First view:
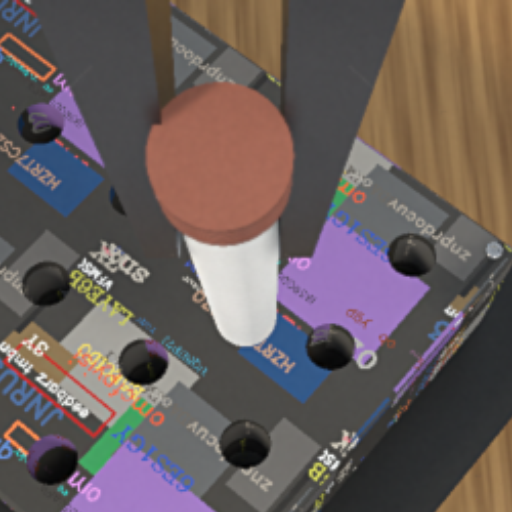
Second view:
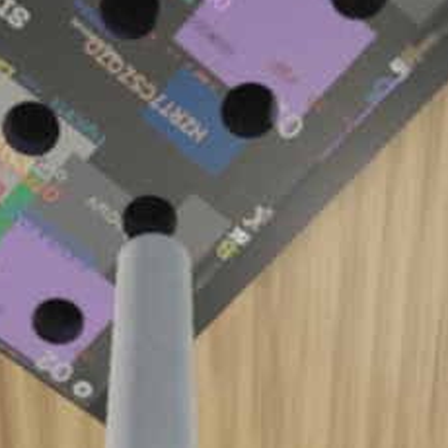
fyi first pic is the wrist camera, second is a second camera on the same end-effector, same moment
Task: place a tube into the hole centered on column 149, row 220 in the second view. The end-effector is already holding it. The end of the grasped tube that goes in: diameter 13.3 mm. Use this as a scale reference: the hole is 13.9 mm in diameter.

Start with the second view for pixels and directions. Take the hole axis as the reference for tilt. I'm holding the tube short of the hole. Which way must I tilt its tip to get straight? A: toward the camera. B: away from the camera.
B
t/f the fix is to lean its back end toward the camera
true
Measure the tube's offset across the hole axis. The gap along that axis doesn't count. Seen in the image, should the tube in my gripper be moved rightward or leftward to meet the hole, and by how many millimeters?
Leftward, 0.9 mm
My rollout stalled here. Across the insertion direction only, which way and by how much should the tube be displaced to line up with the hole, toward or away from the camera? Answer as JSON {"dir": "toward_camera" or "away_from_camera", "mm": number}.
{"dir": "away_from_camera", "mm": 13.4}
